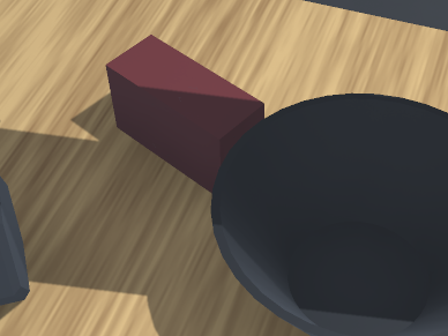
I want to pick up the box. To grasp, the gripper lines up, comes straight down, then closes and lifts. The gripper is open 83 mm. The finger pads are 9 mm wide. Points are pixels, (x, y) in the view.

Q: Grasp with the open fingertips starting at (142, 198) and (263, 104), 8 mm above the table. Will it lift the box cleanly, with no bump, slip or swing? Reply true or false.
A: true
